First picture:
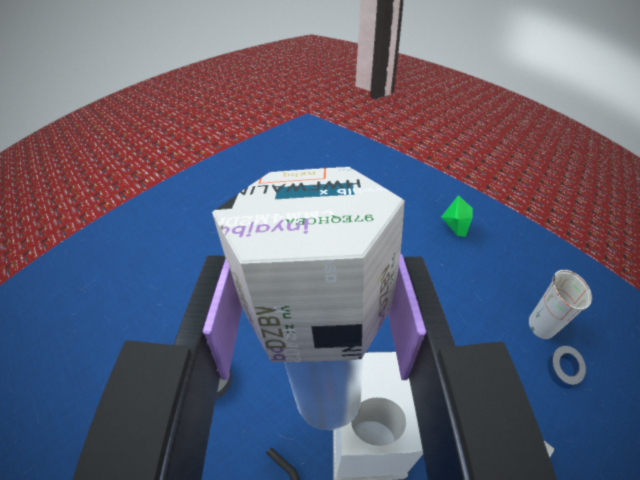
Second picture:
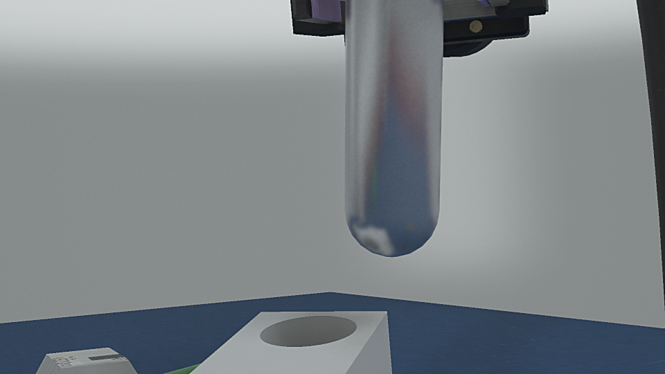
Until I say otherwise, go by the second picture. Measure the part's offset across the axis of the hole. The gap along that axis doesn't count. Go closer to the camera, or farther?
Farther.
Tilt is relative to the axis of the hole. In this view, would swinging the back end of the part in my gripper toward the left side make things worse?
No
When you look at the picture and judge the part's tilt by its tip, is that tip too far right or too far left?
The tip is too far left.
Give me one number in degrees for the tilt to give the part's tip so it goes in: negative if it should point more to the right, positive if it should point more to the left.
-5°
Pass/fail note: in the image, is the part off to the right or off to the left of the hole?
Off to the right
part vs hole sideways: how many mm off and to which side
28 mm, right
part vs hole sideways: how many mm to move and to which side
28 mm, left
